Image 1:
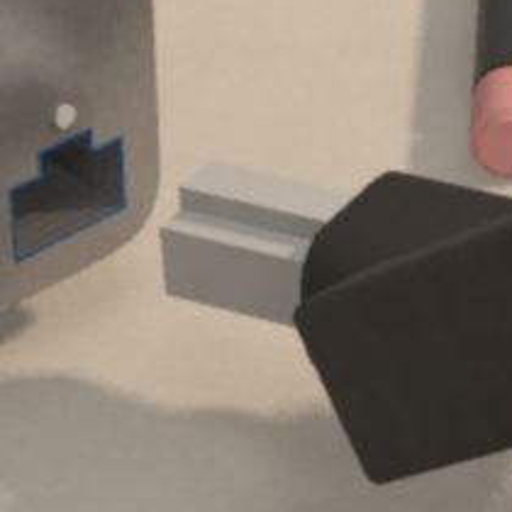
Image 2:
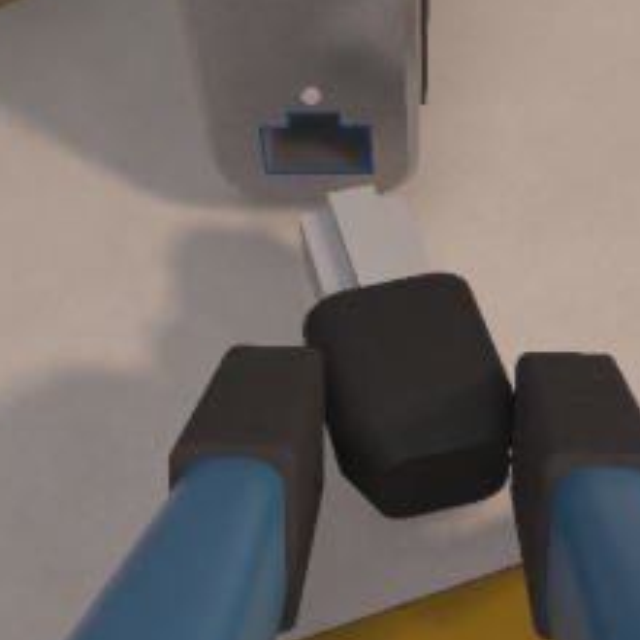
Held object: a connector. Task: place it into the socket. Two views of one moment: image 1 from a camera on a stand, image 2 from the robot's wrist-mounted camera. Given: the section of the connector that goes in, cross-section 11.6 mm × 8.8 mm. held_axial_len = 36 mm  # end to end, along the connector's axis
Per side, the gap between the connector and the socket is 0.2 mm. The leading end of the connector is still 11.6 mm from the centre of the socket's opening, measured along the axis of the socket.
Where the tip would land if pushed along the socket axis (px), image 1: x=108, y=176
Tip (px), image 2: x=351, y=224
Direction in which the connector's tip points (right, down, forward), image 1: [-0.88, -0.23, 0.41]
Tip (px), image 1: x=196, y=229
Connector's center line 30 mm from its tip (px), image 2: x=426, y=433
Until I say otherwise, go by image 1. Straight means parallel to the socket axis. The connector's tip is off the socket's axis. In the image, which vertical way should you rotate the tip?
Up
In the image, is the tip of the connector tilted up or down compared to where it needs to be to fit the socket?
down
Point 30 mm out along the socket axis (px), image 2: x=300, y=362
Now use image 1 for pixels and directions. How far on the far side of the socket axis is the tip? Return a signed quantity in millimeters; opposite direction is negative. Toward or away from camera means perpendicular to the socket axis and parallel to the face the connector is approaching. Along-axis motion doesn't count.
2.9
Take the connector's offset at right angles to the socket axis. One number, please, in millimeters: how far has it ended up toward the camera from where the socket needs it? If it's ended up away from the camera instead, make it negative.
-2.9 mm
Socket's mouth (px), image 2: x=317, y=150
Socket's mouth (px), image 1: x=68, y=199
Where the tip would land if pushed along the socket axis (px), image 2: x=355, y=148
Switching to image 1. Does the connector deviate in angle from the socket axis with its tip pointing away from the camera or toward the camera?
Toward
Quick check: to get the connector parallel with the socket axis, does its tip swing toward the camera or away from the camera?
Away
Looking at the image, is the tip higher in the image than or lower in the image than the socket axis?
Higher
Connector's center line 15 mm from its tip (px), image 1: x=350, y=267
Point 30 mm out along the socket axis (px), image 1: x=307, y=346
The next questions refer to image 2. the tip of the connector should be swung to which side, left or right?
right
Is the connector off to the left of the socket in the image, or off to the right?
It's off to the right.
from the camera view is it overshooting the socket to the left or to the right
to the right
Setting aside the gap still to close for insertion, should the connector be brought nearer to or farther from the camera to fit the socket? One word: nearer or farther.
farther
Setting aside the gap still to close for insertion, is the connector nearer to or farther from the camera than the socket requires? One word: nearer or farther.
nearer
